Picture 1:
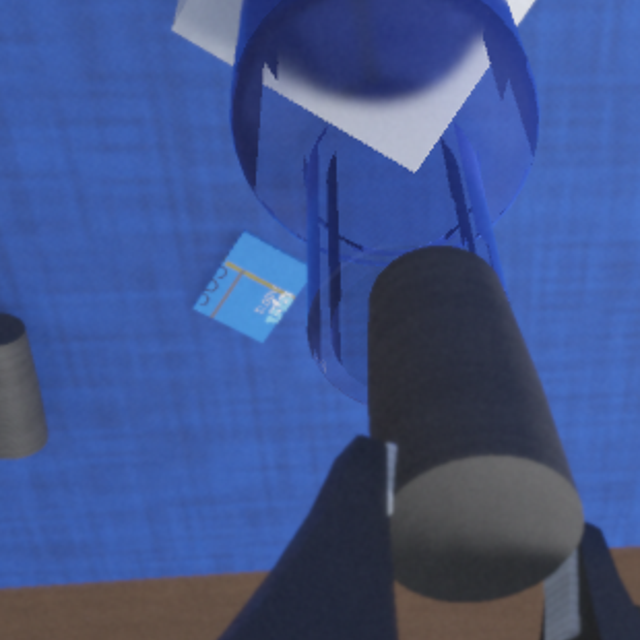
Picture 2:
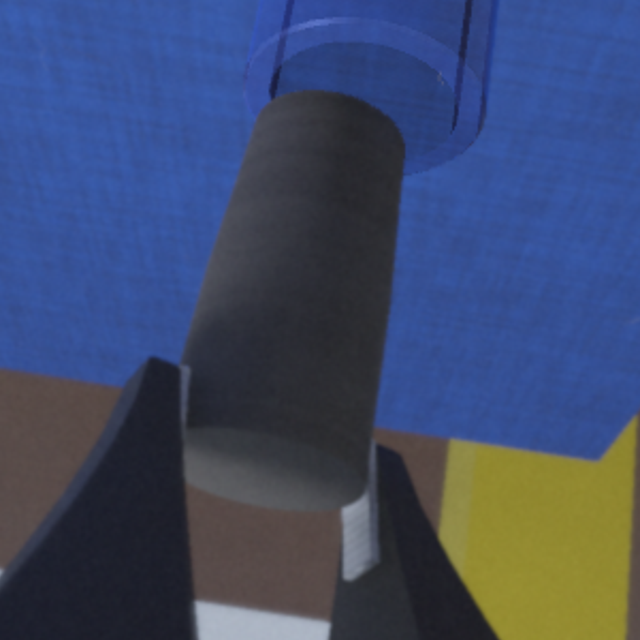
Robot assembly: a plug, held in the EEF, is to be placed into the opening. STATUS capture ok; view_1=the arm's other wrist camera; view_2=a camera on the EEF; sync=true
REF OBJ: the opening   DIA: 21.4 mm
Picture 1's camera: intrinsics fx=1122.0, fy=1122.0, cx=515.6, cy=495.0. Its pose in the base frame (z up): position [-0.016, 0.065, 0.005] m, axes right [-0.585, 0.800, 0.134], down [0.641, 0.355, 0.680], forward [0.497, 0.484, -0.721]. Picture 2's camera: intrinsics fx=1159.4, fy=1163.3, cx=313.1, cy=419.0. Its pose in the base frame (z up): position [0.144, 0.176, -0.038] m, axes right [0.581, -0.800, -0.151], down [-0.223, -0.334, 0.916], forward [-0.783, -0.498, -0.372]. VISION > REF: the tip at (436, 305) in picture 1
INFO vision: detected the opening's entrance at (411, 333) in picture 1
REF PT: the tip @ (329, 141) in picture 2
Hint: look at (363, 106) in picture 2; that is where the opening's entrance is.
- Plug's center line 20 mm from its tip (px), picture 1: (455, 402)
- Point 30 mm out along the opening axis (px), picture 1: (429, 484)
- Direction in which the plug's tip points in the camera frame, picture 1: [-0.16, -0.69, 0.70]
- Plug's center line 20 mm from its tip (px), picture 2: (298, 289)
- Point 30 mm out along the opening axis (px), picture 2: (323, 345)
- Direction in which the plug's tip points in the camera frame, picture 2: [0.18, -0.90, 0.39]
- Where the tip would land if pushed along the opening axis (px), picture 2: (331, 130)
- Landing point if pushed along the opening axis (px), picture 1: (435, 298)

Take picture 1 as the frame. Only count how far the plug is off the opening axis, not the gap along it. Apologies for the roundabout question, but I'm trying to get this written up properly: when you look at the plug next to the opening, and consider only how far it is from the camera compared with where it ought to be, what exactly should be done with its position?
Move it farther from the camera

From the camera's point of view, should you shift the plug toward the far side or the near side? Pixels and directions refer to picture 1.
The far side

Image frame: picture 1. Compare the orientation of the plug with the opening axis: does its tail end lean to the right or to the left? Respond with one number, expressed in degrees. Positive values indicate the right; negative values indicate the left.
1.4

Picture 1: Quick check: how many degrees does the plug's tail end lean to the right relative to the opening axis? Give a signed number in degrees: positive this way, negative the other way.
1.4

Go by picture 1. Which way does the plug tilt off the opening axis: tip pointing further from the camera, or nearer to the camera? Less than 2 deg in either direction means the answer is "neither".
neither

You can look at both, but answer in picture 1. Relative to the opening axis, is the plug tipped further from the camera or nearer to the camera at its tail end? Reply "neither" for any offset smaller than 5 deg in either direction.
neither
